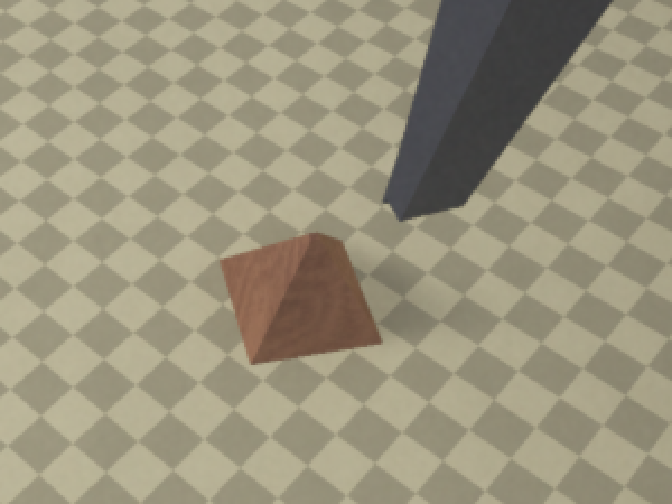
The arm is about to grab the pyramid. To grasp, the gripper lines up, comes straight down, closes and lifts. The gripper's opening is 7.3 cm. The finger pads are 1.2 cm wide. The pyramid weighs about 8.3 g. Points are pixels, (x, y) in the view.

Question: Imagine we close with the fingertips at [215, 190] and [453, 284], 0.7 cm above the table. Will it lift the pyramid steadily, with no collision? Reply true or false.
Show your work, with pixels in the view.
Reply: Way in: clear.
The fingers overlap it by 0.6 cm from their tips.
They meet a corner or a slope.
That's too steep for friction to hold.
Answer: false
